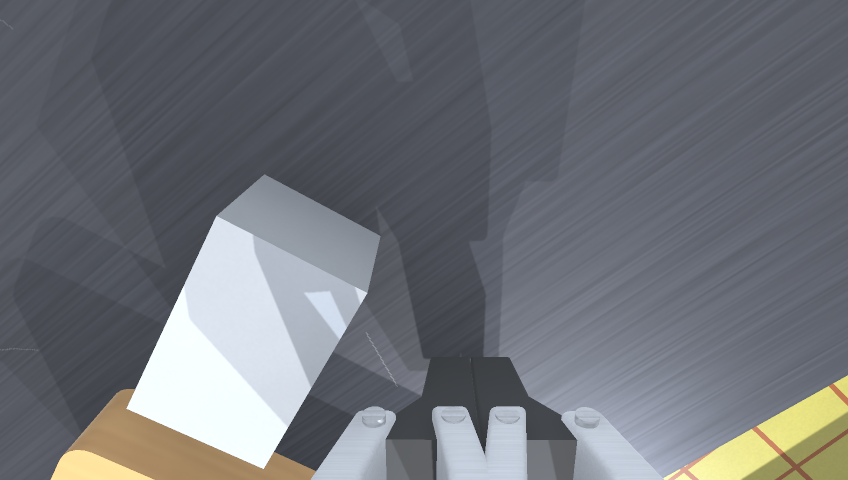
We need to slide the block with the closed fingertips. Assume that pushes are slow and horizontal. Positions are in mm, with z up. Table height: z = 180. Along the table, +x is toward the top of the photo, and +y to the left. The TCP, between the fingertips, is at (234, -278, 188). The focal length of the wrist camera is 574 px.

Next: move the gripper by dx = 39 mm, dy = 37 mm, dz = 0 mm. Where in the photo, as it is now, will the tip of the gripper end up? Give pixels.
(303, 241)

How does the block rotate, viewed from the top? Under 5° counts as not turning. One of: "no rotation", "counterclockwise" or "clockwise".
counterclockwise
